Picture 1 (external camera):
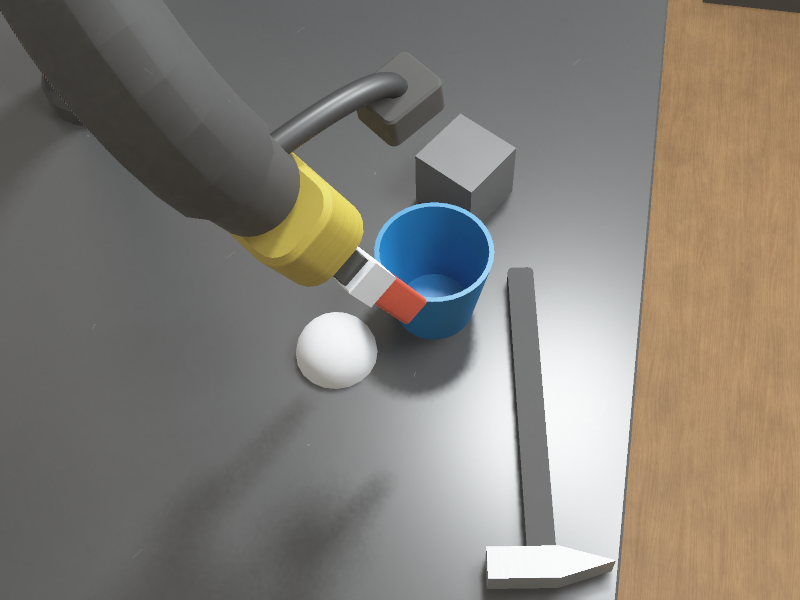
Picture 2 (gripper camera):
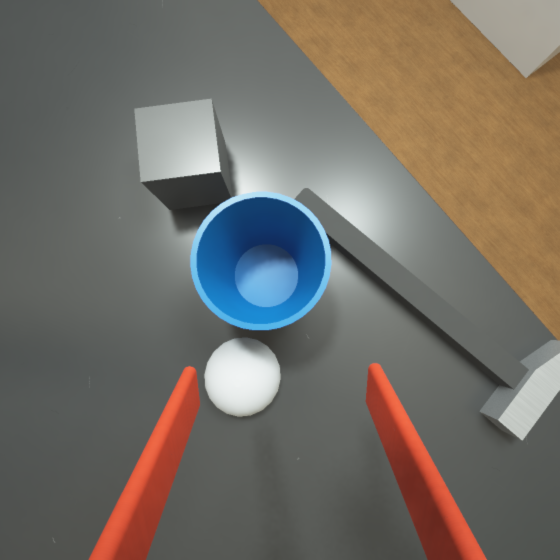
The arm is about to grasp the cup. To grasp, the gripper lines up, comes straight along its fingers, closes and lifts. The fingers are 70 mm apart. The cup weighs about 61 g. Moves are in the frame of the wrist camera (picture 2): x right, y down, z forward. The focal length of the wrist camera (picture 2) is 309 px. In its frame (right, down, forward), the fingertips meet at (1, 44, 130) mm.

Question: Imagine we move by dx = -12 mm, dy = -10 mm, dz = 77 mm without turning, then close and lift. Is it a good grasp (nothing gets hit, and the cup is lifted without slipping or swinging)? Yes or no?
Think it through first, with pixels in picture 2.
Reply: Open fingertips: (211, 332) and (316, 330)
Their height above the table: 47 mm
Way in: clear.
The fingers overlap it by 14 mm from their tips.
They meet a corner or a slope.
That's too steep for friction to hold.
Answer: No

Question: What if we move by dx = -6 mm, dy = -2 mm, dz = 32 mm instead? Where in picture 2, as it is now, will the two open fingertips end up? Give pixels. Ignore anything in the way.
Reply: (203, 361) and (337, 358)

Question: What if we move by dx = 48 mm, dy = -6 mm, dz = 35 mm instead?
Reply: (305, 351) and (437, 349)

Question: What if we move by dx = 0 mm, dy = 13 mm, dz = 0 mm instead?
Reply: (199, 417) and (366, 414)
